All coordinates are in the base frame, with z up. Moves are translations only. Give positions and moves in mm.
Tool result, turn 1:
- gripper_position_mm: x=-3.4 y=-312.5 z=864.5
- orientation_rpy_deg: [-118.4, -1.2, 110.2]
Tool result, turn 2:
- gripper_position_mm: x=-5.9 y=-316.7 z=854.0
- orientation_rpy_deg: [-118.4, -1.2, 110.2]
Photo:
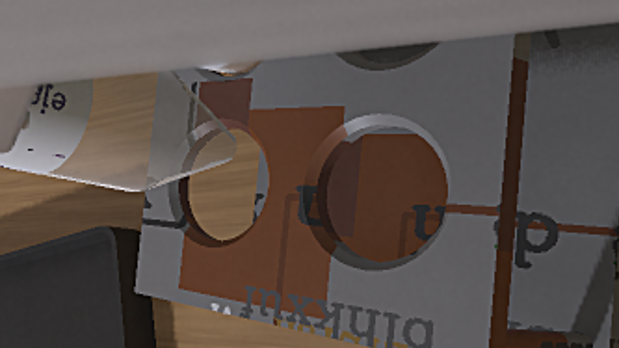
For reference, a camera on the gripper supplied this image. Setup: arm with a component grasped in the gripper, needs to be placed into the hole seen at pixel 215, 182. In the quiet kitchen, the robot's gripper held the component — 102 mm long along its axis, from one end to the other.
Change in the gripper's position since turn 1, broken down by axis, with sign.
x=-2.5 y=-4.2 z=-10.5
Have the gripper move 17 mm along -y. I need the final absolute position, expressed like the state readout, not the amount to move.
x=-5.9 y=-333.7 z=854.0
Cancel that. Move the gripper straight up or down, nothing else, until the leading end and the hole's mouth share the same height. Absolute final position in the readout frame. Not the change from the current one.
x=-5.9 y=-316.7 z=835.5
